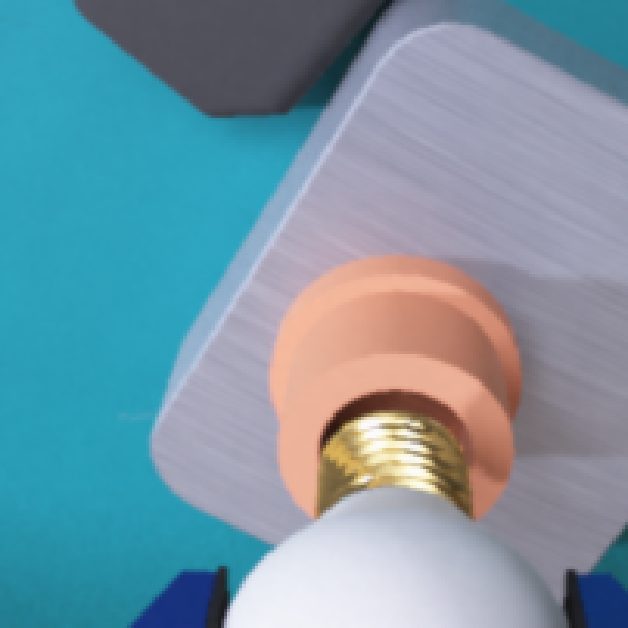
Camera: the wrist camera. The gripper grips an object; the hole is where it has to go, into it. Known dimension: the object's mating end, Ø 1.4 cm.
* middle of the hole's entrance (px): (395, 454)
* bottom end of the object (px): (393, 469)
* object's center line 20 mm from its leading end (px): (395, 594)
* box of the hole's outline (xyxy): [318, 389, 473, 515]
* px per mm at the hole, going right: 10.2
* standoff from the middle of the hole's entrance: 8.7 mm
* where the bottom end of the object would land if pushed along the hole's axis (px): (394, 424)
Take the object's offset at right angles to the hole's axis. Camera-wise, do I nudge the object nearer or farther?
farther
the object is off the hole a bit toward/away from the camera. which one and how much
toward, 3.5 mm
